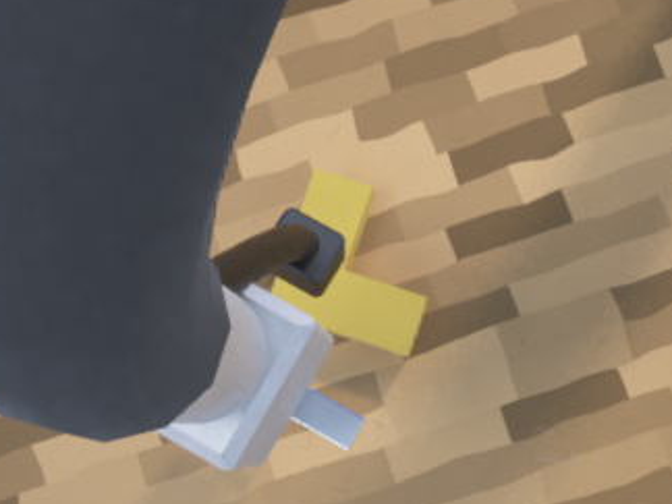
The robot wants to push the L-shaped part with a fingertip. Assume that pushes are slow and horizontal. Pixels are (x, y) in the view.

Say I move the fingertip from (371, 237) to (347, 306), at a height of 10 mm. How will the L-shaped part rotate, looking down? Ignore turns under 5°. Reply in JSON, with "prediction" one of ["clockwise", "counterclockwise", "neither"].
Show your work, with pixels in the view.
In the view, it goes mostly down.
The center of mass is at (341, 274).
The push's line passes right of the center of mass.
Pushing down, right of the center of mass, turns it clockwise.
Answer: {"prediction": "clockwise"}
